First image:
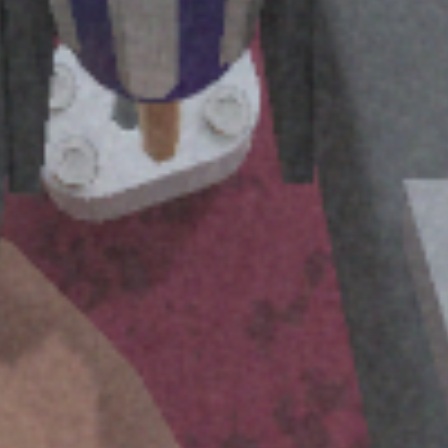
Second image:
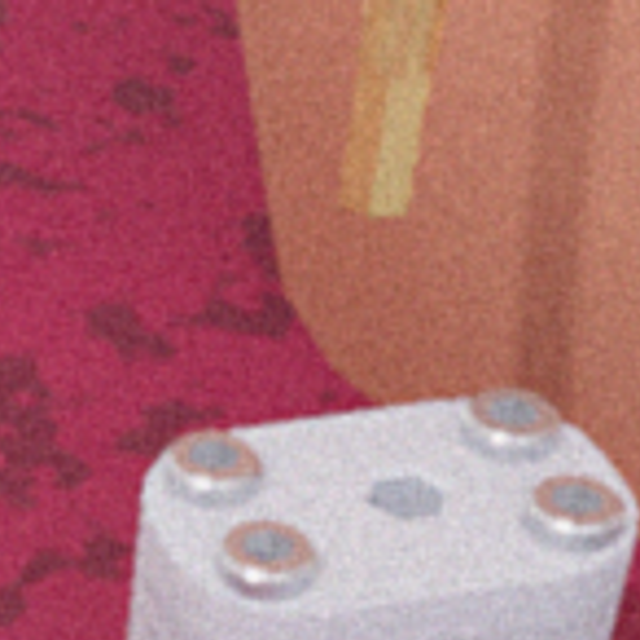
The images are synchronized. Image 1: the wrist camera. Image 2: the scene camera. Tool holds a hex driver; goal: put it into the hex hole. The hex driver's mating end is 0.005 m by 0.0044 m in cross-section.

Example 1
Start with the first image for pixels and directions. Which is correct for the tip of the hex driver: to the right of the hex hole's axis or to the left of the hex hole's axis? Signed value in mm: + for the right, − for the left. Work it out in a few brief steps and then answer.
Tip at (160, 143), hex hole at (129, 110)
Gap along the axis ≈ 17.5 mm
Pushed straight in, it lands at (161, 165)
Its miss has a component of 32.0 px to the right
Scale that way ≈ 7.24 px/mm
Offset = 32.0 / 7.24 = 4.4 mm
Final answer: 4.4
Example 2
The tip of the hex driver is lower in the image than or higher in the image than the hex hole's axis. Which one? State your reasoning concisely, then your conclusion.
Tip at (160, 143), hex hole at (129, 110)
Gap along the axis ≈ 17.5 mm
Pushed straight in, it lands at (161, 165)
Its miss has a component of 55.2 px toward the bottom of the picture
Scale that way ≈ 7.51 px/mm
Offset = 55.2 / 7.51 = 7.4 mm
Final answer: Lower
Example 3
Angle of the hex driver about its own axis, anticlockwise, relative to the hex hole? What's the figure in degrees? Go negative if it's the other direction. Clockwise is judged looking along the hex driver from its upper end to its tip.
0
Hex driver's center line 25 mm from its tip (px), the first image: (159, 107)
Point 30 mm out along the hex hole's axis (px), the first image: (124, 64)
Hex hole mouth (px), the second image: (408, 492)
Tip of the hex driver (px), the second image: (373, 202)
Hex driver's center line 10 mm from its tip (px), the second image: (396, 59)
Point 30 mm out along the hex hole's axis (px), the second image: (483, 81)
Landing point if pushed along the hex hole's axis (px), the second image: (338, 428)
